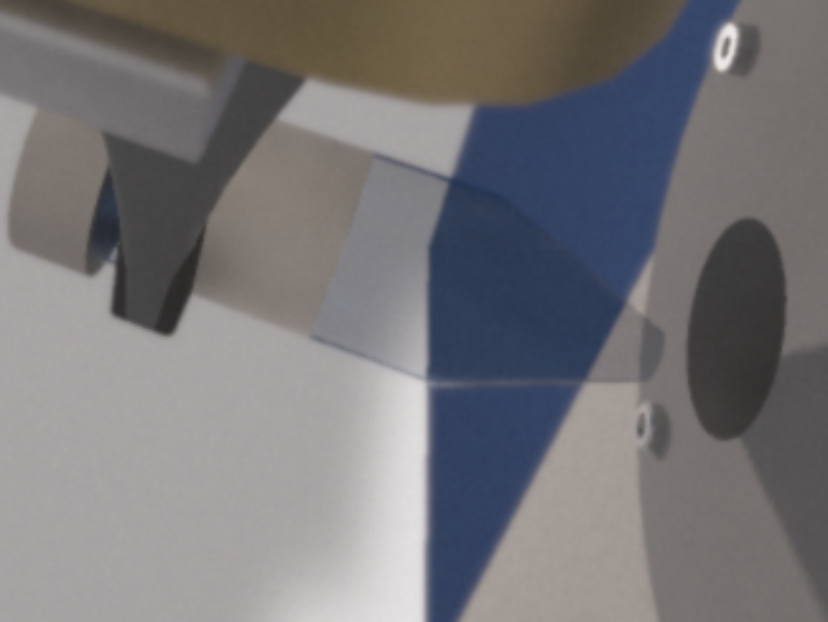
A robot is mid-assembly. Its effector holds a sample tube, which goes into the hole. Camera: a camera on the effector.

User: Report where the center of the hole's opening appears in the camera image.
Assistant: (731, 327)
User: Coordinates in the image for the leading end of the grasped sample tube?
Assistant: (653, 356)
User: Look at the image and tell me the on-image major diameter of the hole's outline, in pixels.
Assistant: 225 px
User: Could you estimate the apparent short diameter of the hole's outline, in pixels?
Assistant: 96 px
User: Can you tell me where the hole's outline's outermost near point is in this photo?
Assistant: (784, 334)
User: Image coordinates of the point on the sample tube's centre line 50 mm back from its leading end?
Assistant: (255, 214)
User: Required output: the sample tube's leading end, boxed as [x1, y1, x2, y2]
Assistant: [641, 331, 665, 381]
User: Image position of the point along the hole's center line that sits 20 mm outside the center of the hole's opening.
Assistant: (552, 295)
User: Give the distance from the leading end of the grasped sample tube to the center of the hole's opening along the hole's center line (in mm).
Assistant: 6.6 mm
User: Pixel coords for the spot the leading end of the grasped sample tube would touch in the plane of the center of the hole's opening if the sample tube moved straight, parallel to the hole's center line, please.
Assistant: (711, 367)
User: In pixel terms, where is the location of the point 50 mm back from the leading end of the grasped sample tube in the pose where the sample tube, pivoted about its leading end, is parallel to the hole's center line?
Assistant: (238, 278)
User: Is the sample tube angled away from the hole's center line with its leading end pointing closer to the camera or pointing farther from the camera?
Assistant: Closer
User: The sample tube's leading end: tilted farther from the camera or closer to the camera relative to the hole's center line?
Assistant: Closer
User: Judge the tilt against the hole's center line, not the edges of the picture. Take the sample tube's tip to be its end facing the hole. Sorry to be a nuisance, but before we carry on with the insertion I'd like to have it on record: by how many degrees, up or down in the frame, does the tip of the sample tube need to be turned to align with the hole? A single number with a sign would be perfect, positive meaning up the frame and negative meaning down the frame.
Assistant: +10°
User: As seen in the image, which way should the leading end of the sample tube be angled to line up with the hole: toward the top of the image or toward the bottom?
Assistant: top
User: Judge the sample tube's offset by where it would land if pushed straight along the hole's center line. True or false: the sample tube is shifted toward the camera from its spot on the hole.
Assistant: False
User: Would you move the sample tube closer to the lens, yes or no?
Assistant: Yes
